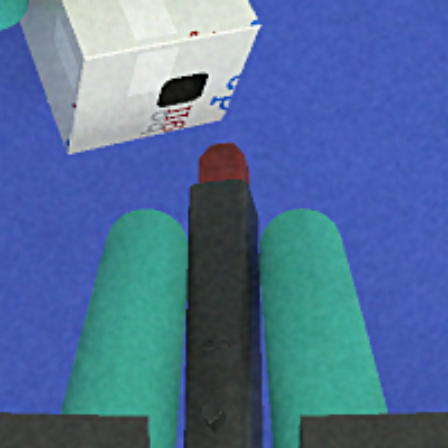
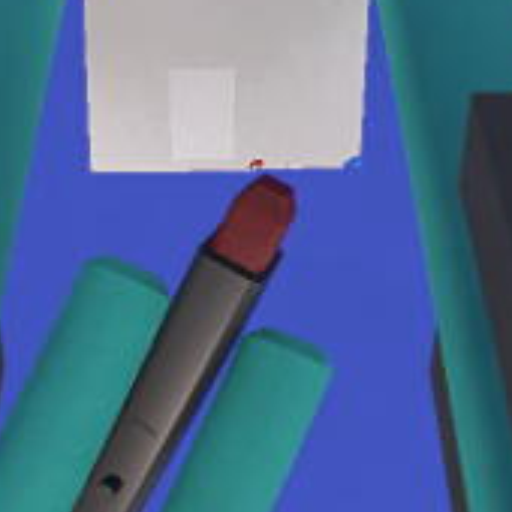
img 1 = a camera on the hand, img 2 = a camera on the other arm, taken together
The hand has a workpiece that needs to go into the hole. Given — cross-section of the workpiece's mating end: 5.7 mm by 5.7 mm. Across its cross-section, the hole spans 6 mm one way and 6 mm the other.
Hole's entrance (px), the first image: (182, 90)
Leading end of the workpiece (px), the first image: (224, 151)
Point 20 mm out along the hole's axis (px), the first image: (243, 225)
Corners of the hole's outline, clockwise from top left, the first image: (164, 80), (209, 71), (199, 99), (156, 108)
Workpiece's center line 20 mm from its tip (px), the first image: (224, 293)
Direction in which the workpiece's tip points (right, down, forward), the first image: [0.00, -0.83, 0.56]
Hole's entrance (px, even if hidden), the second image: (253, 108)
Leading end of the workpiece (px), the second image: (276, 185)
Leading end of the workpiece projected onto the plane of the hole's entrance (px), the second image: (278, 101)
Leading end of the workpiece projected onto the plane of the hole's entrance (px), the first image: (197, 92)

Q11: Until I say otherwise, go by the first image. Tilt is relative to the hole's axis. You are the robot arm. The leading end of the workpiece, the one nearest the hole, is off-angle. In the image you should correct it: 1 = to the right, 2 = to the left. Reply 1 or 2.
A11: 2

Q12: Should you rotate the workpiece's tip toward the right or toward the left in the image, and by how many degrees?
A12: Toward the left, 19°

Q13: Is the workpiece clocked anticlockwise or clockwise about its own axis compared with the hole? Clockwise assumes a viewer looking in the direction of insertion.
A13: Anticlockwise

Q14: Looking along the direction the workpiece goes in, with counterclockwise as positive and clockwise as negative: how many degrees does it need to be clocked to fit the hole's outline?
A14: -23°

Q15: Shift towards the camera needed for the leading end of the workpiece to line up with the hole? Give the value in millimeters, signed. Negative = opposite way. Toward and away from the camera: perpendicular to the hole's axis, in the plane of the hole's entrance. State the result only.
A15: 2.2

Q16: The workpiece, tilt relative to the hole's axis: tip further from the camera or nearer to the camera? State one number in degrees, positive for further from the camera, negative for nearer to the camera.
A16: 14

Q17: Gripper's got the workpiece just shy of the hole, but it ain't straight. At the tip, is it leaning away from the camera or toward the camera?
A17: Away

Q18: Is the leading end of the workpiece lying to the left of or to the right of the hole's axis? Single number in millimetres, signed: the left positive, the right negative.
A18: -1.6

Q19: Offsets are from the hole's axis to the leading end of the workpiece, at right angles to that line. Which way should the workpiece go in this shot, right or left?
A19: It should go left.

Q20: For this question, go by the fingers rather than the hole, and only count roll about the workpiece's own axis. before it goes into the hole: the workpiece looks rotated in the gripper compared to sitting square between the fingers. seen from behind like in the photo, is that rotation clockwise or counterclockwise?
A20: counterclockwise

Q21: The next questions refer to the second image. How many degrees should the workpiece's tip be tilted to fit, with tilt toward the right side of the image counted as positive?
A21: -23°

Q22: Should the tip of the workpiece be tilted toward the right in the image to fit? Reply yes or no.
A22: no

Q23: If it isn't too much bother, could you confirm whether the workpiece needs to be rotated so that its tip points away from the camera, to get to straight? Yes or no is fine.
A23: No

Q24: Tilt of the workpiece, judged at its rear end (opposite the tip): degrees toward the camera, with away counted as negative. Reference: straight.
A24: 7°
